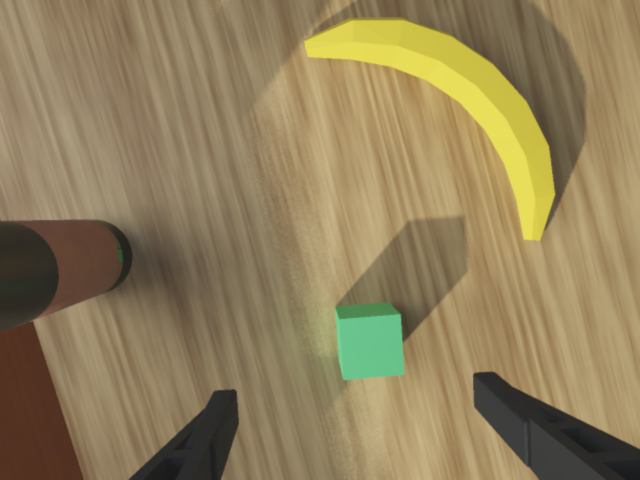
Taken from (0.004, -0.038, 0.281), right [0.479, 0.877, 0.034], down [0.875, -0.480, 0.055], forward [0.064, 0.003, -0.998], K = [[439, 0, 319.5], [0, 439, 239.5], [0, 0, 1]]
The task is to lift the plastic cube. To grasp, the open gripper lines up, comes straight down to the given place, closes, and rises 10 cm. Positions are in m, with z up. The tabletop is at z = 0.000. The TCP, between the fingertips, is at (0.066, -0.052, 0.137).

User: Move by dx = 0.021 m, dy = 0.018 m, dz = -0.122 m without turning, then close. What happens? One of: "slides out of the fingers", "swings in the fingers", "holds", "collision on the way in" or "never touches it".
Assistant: holds

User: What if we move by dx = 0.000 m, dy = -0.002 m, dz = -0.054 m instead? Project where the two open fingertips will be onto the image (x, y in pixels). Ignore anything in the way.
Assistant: (251, 357) and (423, 346)

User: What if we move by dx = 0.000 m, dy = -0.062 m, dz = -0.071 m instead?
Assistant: (149, 404) and (309, 393)

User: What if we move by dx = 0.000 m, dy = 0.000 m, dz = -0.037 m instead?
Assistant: (251, 368) and (439, 355)
